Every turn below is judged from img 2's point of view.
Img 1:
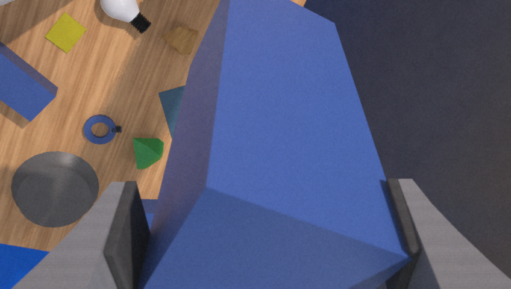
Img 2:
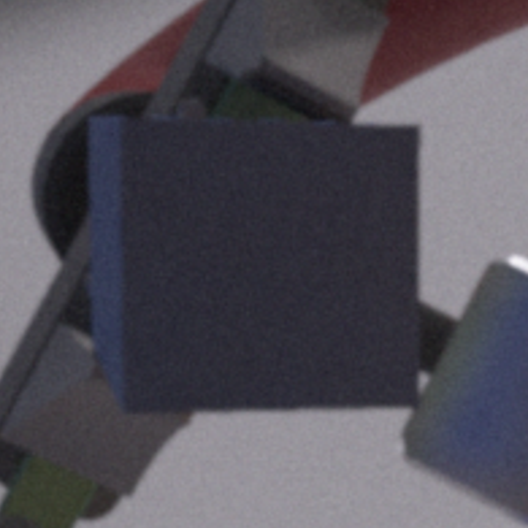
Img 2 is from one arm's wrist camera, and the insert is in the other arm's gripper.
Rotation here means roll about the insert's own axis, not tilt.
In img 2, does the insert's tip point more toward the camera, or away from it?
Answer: Toward
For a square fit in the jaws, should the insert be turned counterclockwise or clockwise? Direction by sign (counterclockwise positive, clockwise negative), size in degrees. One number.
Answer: -27.8
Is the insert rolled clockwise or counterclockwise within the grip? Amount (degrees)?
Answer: Counterclockwise, 27.8°
